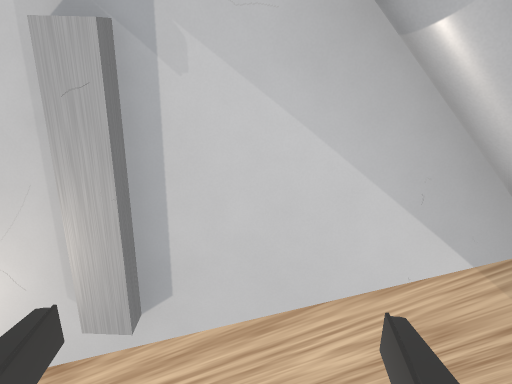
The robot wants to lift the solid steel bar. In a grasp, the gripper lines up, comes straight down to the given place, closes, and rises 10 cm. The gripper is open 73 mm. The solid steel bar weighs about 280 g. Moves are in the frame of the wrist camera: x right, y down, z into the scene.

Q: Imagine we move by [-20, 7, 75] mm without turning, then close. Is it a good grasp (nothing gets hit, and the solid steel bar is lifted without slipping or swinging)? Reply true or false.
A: false

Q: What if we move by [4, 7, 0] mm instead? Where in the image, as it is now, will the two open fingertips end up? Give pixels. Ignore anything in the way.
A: [79, 352] and [399, 361]

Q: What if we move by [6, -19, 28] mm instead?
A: [127, 230] and [373, 234]
